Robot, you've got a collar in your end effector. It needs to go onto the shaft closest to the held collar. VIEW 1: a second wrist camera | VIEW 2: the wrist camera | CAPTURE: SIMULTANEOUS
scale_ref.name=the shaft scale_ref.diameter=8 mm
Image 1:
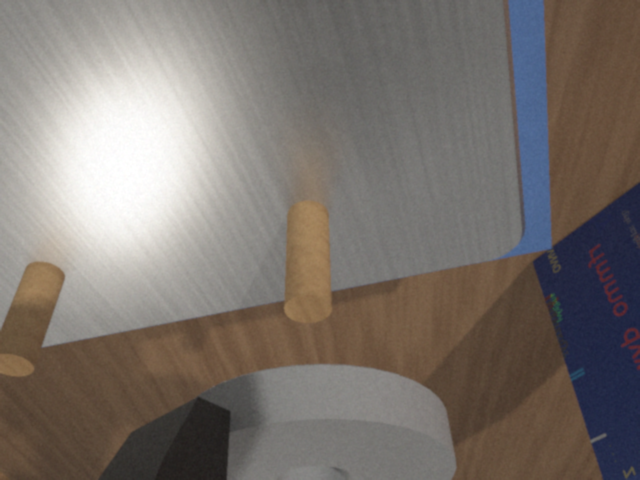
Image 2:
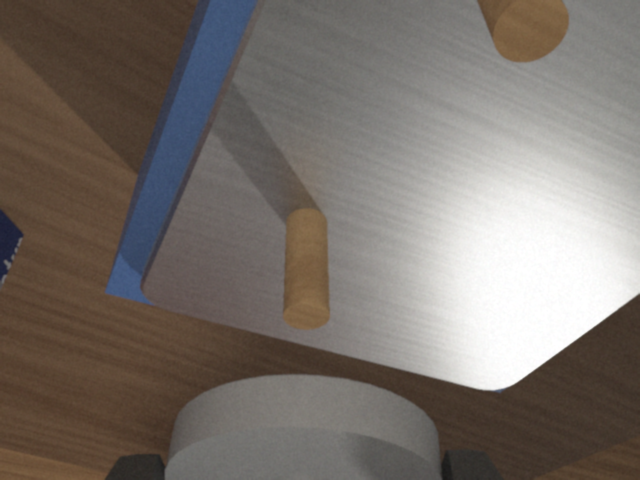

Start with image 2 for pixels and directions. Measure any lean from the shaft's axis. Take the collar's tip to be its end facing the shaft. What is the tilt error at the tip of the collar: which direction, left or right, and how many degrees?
Right, 3°
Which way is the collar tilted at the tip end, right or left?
Right
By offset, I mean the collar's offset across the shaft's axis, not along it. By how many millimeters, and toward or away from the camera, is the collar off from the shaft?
0.8 mm away from the camera.
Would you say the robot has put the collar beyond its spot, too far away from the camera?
Yes
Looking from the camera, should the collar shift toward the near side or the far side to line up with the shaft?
Near side
